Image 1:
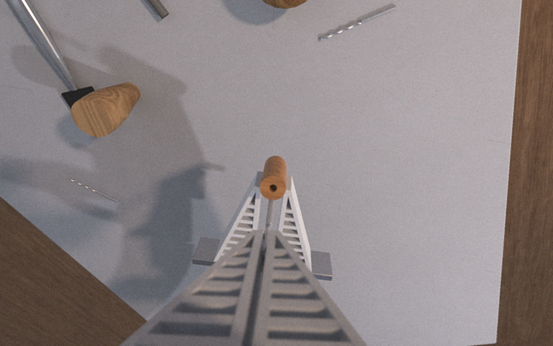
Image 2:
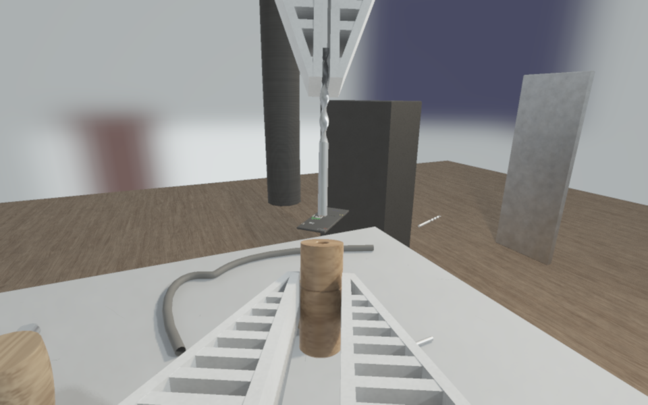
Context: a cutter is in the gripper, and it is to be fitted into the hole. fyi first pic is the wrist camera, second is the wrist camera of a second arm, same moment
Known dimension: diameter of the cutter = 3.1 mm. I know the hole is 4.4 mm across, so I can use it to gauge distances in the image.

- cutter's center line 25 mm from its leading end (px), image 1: (268,226)
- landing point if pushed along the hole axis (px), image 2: (321,244)
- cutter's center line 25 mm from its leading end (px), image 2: (323,140)
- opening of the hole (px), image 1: (272,188)
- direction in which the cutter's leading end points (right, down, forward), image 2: [-0.02, 1.00, 0.06]
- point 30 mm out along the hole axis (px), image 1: (269,215)
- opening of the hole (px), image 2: (322,242)
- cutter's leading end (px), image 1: (271,201)
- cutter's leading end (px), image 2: (322,215)
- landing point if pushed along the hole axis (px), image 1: (272,193)
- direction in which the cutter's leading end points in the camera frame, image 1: [0.04, -0.36, 0.93]
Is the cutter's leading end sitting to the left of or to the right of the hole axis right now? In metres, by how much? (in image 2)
0.000 m
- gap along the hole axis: 0.009 m
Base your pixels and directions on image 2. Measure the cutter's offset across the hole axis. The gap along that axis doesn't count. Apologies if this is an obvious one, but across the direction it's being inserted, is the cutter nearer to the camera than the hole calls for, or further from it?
nearer
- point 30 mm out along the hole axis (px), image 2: (323,154)
